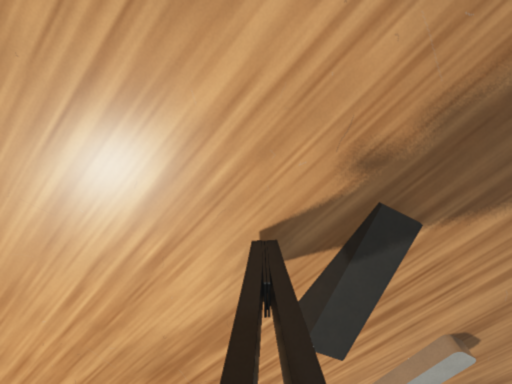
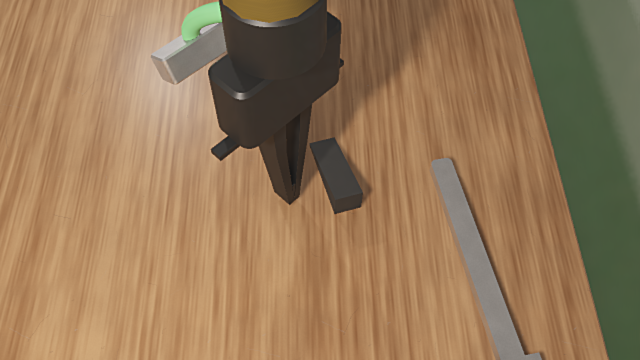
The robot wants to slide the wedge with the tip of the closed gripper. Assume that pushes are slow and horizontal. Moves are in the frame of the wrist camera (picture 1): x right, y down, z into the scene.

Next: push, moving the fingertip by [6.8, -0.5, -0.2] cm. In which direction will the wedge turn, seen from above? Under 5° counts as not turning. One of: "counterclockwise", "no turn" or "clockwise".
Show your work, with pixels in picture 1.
The push goes from [264, 256] to [405, 247].
In picture 1, it goes mostly right.
The center of mass is at [345, 292]. Projected to the push's height, it's at [343, 288].
The push's line passes above the center of mass.
Pushing right, above the center of mass, turns it clockwise.
Answer: clockwise
